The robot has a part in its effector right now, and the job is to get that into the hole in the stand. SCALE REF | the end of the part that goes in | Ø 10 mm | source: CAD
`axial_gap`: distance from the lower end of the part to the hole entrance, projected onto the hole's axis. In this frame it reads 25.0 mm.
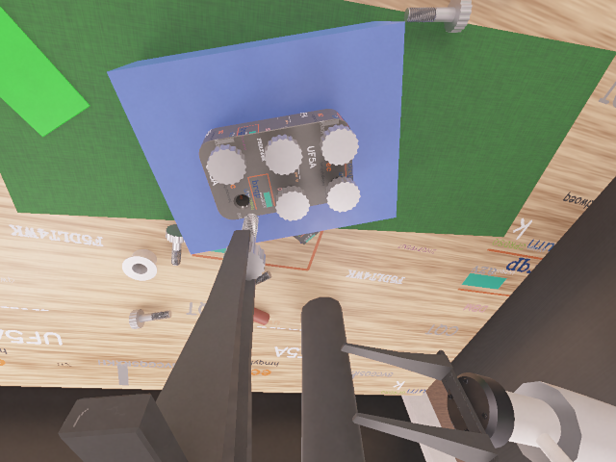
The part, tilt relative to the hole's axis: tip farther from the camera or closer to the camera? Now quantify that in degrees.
Closer, 3 deg
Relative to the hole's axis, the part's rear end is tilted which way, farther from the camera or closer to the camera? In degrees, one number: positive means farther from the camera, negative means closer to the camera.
3
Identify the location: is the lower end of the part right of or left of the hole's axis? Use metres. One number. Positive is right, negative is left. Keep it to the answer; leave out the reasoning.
0.007
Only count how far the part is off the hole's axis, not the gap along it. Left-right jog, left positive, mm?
7 mm
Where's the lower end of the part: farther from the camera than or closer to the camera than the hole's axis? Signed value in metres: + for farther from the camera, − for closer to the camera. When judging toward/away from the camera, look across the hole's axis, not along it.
-0.001
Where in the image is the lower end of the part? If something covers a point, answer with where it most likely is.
(251, 218)
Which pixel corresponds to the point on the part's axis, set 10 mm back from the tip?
(250, 227)
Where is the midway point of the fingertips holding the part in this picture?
(246, 249)
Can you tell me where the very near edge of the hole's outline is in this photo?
(243, 195)
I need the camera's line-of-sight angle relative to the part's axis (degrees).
36 deg
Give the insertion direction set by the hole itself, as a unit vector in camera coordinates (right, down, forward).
[-0.12, -0.56, 0.82]
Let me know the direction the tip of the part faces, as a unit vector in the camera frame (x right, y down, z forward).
[-0.04, -0.60, 0.80]
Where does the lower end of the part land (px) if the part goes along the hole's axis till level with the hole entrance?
(252, 200)
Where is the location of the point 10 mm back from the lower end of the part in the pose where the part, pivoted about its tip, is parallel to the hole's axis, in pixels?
(251, 227)
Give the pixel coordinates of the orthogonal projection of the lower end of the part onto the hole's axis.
(241, 219)
